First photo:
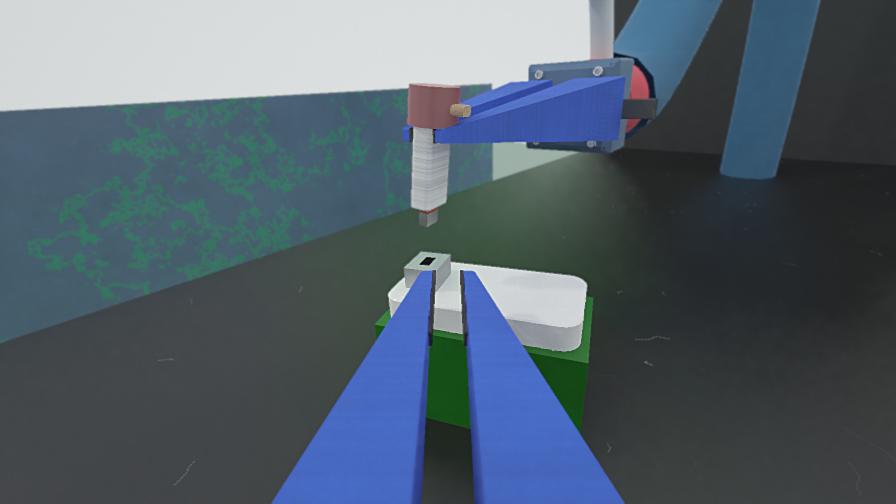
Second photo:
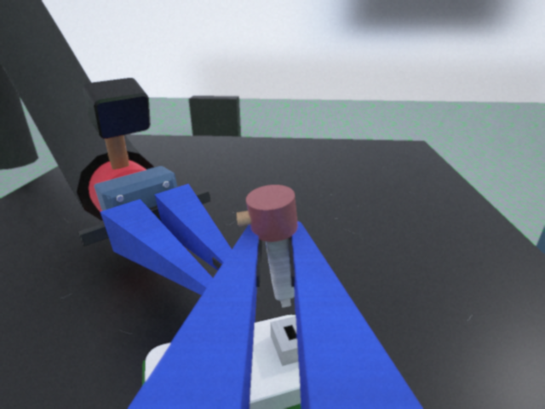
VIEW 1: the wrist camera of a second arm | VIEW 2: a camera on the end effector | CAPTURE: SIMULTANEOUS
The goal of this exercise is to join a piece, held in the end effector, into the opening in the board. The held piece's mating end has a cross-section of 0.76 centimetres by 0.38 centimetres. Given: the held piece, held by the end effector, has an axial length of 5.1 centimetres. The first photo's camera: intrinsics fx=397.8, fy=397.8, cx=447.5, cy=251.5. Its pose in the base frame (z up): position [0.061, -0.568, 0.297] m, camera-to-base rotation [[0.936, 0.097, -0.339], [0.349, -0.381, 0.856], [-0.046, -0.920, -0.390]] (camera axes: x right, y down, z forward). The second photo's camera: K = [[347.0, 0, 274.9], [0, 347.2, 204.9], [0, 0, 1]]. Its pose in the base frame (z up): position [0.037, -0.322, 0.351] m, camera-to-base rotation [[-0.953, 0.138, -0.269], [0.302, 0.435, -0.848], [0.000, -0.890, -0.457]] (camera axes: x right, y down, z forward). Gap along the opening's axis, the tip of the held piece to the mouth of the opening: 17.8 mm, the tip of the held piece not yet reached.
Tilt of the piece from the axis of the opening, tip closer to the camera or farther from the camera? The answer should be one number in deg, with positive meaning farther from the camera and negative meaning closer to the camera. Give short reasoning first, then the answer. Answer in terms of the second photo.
Tip at (285, 300)
50 mm back along its center line: (270, 199)
If it were straight, that would be at (286, 196)
The difference has a component of 2.4 px closer to the camera
At about 1.2 px/mm, that's 2.4 / 1.2 = 2.0 mm
Its tail end leans asin(2.0 / 50) = 2° that way, so its tip points farther from the camera
So: +2

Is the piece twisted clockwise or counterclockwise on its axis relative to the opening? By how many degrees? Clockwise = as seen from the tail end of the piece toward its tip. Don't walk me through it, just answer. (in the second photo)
Clockwise, 10 deg

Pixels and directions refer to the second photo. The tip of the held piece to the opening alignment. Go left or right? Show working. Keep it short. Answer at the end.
Tip at (285, 300), opening at (290, 332)
Gap along the axis ≈ 17.8 mm
Pushed straight in, it lands at (284, 330)
Its miss has a component of 6.1 px left
Scale that way ≈ 2.2 px/mm
Offset = 6.1 / 2.2 = 2.8 mm
So: Right

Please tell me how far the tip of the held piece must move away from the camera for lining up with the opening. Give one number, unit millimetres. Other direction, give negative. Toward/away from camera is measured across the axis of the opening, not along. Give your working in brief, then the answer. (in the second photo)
The second photo: tip at (285, 300), opening at (290, 332)
The first photo: tip at (428, 223), opening at (427, 261)
Let g be the gap along the axis, d the offset away from the second photo's camera, and s the offset to the right in the second photo
s ≈ -2.8 mm
In the second photo it looks 12.8 mm out along the axis: 0.68 g + 0.73 d + 0.01 s = 12.8
In the first photo it looks 15.2 mm out along the axis: 0.91 g - 0.29 d + 0.29 s = 15.2
Solving: g = 17.9 mm, d = 0.9 mm
So: -0.9

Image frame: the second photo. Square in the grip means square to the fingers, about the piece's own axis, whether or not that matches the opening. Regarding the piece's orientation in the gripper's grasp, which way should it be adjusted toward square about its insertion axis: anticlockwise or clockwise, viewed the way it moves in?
Clockwise

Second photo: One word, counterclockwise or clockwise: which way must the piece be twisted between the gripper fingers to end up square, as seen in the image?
clockwise

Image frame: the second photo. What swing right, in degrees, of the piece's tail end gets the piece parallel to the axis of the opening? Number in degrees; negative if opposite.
+7

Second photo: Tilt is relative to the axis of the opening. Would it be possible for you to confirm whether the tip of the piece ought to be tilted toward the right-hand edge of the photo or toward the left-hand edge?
It ought to be tilted toward the left-hand edge.
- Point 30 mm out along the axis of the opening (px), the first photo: (422, 191)
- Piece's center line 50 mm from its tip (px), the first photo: (434, 88)
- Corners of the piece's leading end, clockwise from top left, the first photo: (418, 224), (429, 219), (437, 221), (427, 227)
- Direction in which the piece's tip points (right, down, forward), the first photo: [-0.07, 0.90, 0.43]
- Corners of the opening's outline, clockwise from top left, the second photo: (282, 326), (292, 324), (298, 338), (289, 340)
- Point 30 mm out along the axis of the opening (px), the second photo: (292, 280)
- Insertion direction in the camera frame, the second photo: [0.00, 0.89, 0.46]
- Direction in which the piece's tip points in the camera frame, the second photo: [0.12, 0.87, 0.48]
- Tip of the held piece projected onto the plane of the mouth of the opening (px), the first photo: (430, 263)

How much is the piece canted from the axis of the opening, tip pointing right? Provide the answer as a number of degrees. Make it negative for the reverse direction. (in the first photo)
-6

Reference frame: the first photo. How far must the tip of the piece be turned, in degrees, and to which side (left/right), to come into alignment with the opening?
6 degrees, right
